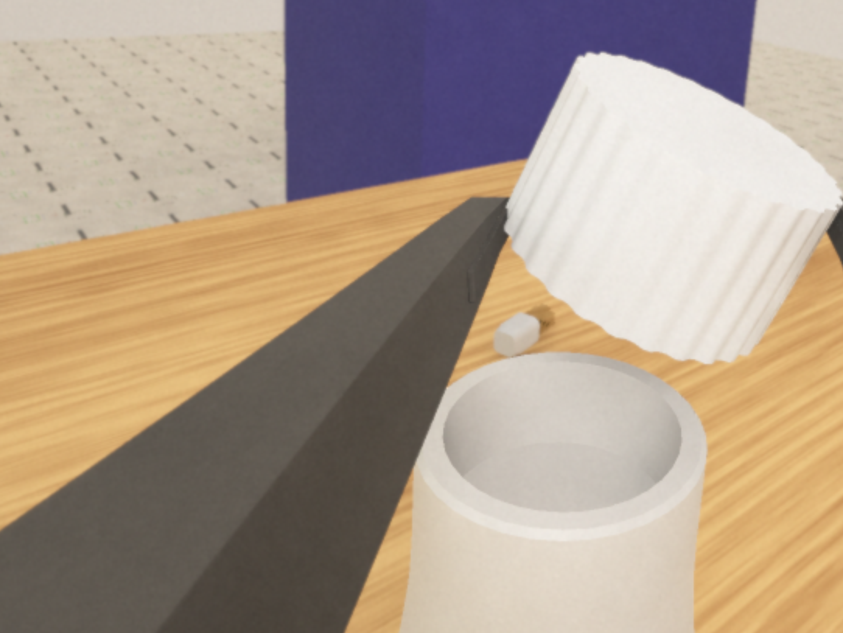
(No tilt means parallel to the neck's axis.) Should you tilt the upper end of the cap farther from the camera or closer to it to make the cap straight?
farther
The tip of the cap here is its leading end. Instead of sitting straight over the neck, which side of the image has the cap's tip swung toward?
Left
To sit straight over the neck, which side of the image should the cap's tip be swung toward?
Right
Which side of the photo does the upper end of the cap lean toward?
The right.
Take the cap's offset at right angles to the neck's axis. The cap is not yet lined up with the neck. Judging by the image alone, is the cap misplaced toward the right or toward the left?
Toward the right
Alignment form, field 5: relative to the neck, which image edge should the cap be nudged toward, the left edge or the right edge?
Left edge
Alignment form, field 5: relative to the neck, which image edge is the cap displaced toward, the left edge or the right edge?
Right edge
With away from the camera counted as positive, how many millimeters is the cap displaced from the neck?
22 mm
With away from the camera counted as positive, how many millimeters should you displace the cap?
-22 mm
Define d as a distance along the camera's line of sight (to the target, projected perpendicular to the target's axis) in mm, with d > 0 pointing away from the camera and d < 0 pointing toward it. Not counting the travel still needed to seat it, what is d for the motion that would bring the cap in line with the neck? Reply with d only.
-22
